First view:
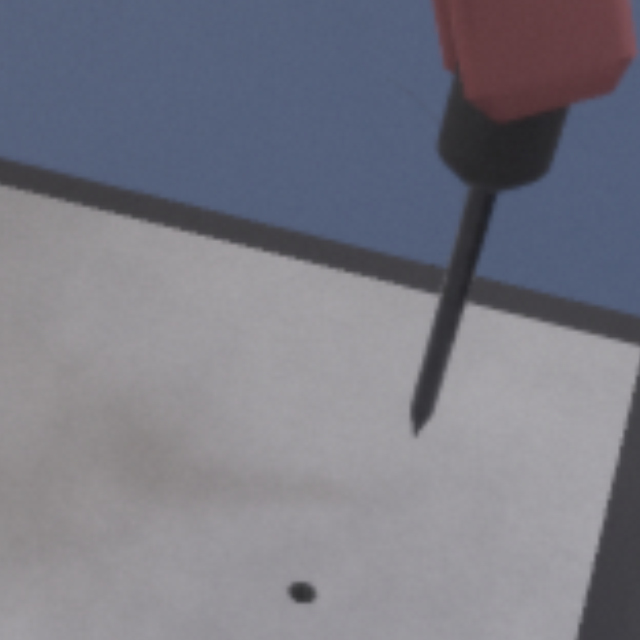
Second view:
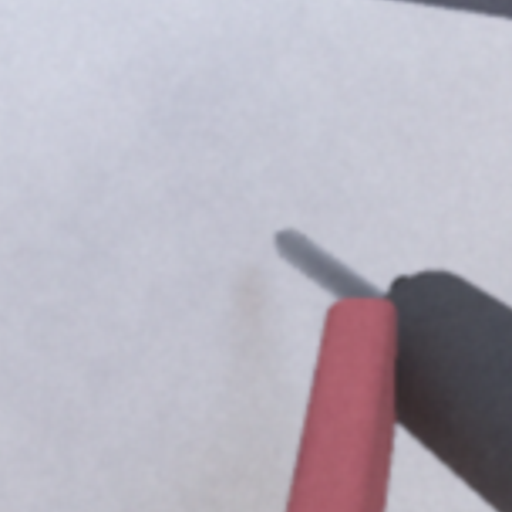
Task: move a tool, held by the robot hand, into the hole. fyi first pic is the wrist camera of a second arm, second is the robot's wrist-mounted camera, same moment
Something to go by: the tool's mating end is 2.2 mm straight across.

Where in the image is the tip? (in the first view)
[414, 435]
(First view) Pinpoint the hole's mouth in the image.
[302, 592]
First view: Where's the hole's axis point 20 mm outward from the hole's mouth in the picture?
[341, 416]
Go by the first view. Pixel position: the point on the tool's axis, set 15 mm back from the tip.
[451, 303]
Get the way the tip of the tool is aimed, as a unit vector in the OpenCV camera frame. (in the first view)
[-0.01, 0.61, 0.79]
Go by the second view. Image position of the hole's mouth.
[402, 291]
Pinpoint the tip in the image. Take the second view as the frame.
[275, 233]
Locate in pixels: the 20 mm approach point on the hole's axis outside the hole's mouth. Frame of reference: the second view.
[490, 365]
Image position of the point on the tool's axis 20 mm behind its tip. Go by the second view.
[369, 302]
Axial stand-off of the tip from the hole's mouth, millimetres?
8.1 mm
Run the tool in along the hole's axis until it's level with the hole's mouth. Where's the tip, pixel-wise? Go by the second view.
[251, 210]
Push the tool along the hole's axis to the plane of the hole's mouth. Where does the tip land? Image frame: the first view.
[397, 502]
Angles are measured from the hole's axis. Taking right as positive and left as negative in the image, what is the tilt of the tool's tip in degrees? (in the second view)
-4°
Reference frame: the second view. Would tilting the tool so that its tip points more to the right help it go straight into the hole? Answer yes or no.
yes
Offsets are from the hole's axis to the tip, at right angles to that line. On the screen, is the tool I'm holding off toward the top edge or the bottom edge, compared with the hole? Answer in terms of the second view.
top
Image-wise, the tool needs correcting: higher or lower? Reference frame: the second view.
Lower
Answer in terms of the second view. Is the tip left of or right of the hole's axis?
Left
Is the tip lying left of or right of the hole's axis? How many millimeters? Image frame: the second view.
13.2 mm left
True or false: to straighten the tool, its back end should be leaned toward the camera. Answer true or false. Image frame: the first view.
false
